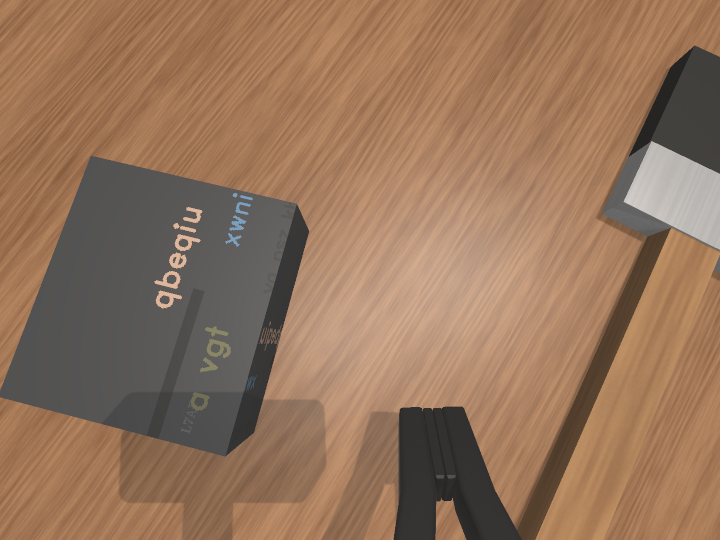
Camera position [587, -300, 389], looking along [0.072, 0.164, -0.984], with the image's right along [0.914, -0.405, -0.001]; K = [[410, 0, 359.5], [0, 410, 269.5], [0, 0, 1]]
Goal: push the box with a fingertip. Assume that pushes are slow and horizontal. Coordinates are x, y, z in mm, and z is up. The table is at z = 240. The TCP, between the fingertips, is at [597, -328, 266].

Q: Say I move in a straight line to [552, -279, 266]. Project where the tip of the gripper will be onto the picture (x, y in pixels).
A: [222, 326]

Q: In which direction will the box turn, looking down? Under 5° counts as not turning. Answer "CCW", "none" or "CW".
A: none
